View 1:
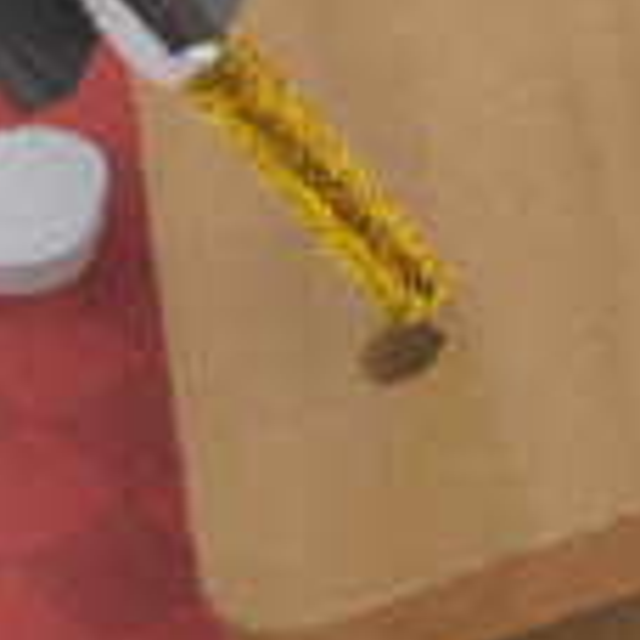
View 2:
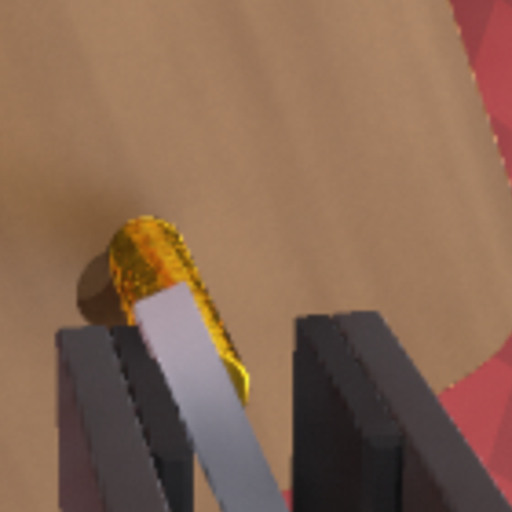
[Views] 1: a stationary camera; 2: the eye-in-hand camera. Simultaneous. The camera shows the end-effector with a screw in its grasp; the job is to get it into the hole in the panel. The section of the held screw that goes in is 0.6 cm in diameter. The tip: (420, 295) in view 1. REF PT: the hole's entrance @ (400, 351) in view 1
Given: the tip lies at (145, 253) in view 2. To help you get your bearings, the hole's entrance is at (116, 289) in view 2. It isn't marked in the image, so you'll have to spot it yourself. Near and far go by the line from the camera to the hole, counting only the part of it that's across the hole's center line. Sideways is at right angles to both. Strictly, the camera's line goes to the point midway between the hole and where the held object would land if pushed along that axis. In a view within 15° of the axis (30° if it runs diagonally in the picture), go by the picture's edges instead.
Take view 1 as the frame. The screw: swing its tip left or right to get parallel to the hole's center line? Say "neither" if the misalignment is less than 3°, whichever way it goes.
left
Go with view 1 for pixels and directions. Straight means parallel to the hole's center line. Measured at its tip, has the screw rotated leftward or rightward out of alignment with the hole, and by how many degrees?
Rightward, 14°
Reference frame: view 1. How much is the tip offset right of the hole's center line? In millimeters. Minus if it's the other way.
+3
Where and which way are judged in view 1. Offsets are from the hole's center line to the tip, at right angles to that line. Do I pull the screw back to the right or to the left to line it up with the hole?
left
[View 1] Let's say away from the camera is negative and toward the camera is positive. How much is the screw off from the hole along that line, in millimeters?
-2 mm
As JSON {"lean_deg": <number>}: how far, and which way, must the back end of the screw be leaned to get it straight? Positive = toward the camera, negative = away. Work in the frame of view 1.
{"lean_deg": 9}
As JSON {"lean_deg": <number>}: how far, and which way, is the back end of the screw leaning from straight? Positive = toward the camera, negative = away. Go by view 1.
{"lean_deg": -9}
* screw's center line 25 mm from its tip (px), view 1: (214, 62)
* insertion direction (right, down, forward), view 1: [0.38, 0.74, 0.55]
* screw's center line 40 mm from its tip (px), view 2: (238, 475)
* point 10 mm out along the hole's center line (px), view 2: (171, 332)
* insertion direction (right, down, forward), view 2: [-0.41, -0.31, 0.86]
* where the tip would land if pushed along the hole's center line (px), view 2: (133, 244)
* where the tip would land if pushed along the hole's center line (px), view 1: (430, 316)
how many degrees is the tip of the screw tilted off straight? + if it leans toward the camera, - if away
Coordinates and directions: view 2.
-13°
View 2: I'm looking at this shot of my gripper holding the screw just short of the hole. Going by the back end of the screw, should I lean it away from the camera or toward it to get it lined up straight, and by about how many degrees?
Away from the camera, 13°
